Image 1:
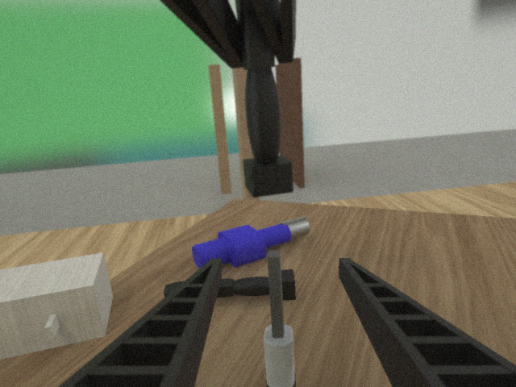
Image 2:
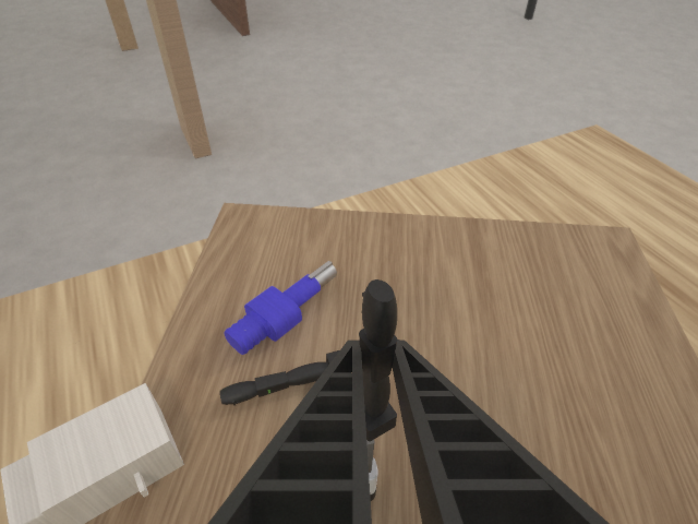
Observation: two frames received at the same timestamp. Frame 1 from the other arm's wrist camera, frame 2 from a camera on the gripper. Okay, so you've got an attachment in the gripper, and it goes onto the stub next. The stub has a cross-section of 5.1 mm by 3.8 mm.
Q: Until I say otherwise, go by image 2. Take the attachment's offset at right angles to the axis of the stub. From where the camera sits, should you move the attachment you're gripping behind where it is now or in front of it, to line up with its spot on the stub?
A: Behind

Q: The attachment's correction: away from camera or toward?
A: Away from the camera.

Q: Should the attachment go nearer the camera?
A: No

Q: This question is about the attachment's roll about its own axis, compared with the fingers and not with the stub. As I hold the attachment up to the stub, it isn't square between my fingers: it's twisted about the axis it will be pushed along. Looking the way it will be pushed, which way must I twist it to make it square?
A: Clockwise

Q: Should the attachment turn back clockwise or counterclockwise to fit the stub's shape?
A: clockwise

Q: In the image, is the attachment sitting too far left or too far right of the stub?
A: Right

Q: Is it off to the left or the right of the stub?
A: right

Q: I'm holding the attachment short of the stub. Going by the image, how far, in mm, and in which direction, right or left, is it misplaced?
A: 0.9 mm, right
